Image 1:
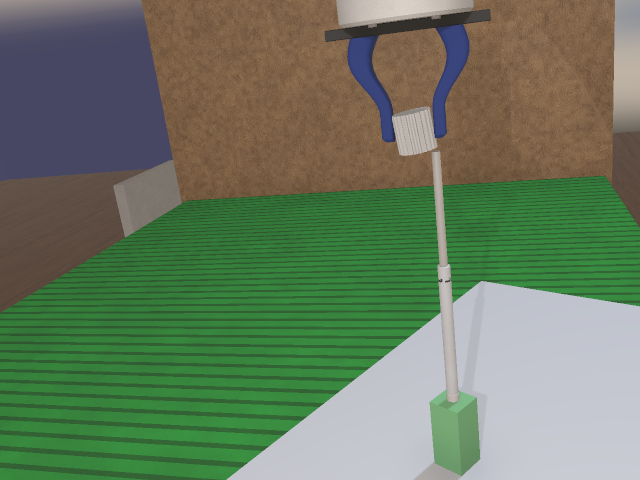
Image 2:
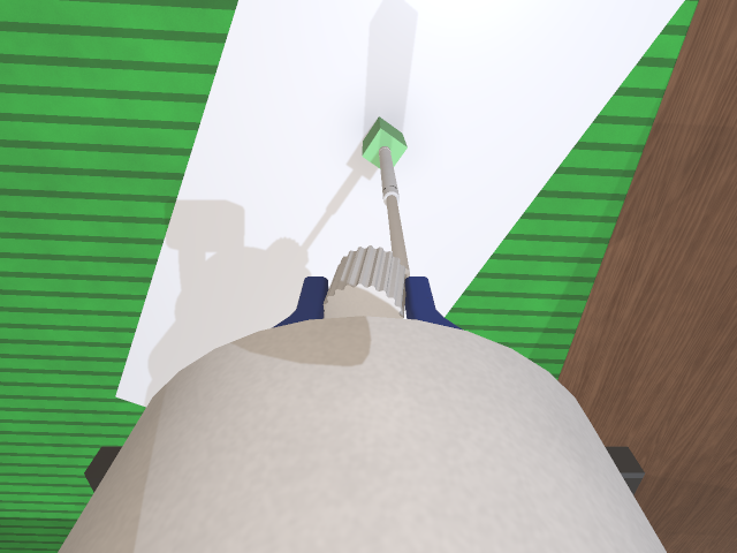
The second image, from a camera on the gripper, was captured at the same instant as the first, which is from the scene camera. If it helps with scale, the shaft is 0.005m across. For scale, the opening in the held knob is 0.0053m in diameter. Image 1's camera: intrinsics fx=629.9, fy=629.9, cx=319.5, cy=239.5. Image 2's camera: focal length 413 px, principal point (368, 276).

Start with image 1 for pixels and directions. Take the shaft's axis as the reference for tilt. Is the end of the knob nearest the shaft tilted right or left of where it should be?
right
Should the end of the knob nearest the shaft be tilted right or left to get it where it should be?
left
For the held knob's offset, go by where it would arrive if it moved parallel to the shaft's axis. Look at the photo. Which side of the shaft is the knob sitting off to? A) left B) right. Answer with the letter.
A
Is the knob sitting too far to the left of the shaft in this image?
Yes
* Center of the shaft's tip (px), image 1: (435, 151)
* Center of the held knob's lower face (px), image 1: (418, 150)
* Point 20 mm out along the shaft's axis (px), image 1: (433, 116)
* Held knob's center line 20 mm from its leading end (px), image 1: (411, 116)
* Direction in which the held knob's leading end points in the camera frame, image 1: [0.24, 0.93, 0.28]
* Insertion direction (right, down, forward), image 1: [0.12, 0.94, 0.30]
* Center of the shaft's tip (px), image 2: (402, 274)
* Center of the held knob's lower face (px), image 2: (371, 277)
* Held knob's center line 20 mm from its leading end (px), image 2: (363, 313)
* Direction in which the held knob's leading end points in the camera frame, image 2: [0.12, -0.50, 0.86]
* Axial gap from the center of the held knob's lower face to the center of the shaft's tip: 2 mm
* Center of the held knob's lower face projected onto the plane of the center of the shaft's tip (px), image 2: (371, 275)
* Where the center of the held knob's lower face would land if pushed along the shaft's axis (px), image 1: (418, 152)
